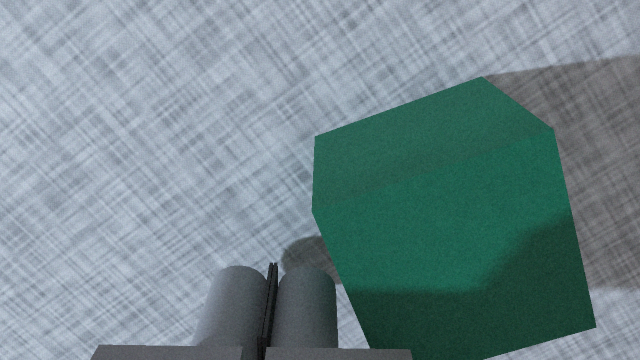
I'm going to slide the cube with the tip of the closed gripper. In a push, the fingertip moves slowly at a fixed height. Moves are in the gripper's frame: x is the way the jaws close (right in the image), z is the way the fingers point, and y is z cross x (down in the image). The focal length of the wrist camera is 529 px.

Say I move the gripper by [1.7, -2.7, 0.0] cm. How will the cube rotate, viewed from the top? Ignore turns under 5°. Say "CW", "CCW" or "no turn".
CW

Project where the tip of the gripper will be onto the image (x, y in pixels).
[348, 182]

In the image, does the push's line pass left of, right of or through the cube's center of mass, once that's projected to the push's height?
Left of it
